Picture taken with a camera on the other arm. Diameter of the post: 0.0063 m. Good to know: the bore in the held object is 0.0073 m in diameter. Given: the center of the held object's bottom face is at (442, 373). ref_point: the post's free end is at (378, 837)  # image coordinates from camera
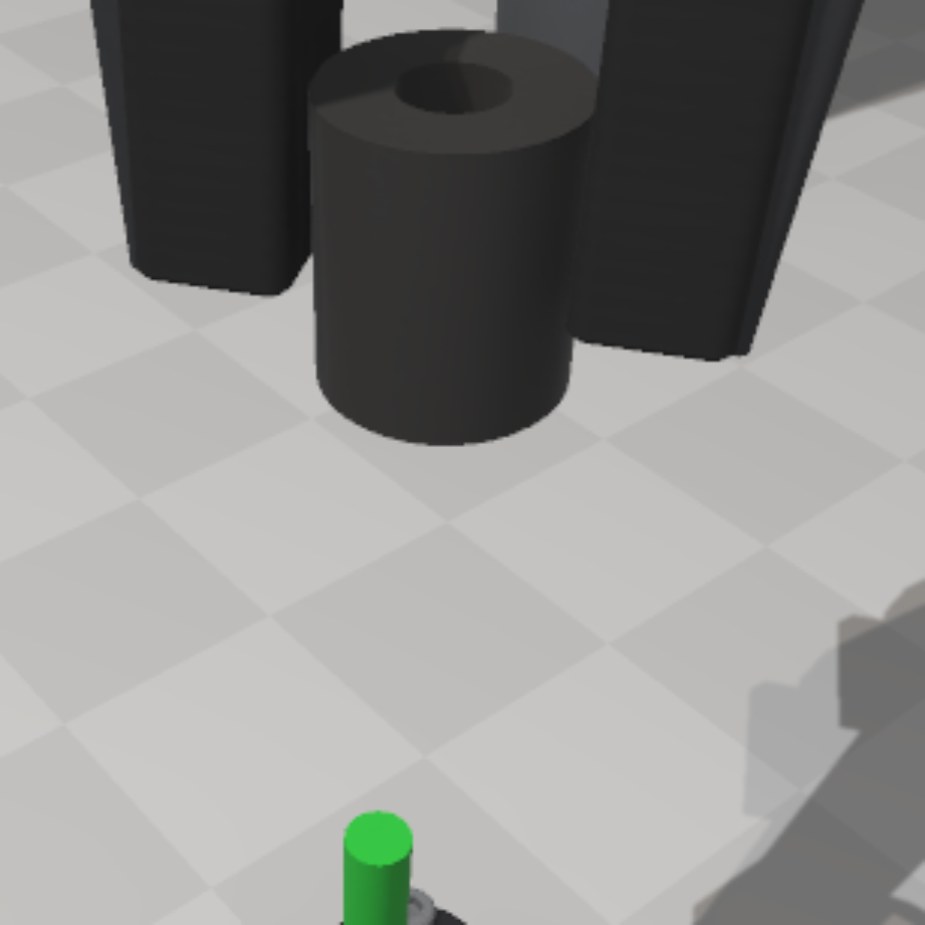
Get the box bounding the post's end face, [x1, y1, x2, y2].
[344, 811, 412, 865]

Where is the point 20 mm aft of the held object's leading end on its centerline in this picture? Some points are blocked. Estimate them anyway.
(453, 90)

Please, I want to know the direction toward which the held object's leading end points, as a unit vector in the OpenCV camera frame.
[0.02, 0.72, 0.69]

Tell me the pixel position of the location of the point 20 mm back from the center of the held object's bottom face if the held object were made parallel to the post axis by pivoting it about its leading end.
(460, 91)

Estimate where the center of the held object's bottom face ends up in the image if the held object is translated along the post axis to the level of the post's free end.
(413, 825)

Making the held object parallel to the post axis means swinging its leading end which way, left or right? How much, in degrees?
Left, 1 degree

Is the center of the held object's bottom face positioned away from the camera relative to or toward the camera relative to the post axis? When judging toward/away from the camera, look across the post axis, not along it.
Away

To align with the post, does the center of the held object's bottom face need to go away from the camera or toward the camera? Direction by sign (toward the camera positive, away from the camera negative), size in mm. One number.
1.7

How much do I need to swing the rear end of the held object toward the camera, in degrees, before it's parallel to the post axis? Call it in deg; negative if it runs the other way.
0
